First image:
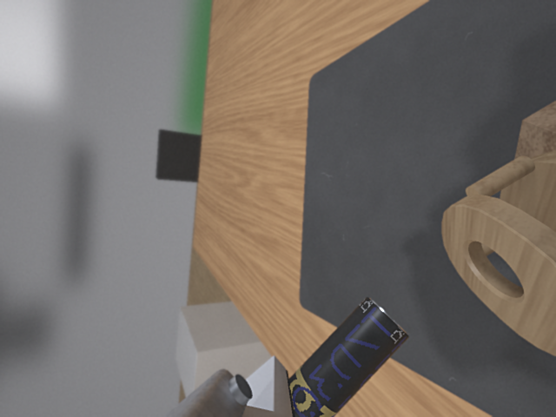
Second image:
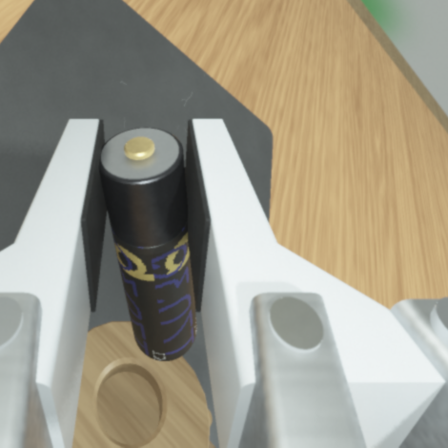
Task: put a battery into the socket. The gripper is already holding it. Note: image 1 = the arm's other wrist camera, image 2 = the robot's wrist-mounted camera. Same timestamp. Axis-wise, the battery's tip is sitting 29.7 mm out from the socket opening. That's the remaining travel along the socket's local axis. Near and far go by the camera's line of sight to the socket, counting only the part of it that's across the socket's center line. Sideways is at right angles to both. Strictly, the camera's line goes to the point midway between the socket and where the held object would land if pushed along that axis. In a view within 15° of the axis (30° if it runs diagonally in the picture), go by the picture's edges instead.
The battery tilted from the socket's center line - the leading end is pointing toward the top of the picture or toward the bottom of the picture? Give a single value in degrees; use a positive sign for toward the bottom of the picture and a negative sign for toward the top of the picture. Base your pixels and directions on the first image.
-14.0
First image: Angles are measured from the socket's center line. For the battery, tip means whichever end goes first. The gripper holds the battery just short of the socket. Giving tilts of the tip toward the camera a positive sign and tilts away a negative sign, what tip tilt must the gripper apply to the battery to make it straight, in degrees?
-7.6°
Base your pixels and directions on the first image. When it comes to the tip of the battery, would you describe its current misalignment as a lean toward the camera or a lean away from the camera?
Toward
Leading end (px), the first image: (388, 315)
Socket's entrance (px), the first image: (490, 270)
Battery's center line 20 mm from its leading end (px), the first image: (337, 369)
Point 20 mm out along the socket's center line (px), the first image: (427, 308)
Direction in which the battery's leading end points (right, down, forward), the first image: [0.69, -0.72, 0.01]
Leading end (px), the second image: (164, 326)
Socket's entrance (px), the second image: (130, 398)
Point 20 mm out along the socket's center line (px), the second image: (143, 356)
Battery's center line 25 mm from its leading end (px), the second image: (154, 252)
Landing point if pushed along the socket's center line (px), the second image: (142, 393)
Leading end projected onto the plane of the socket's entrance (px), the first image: (481, 259)
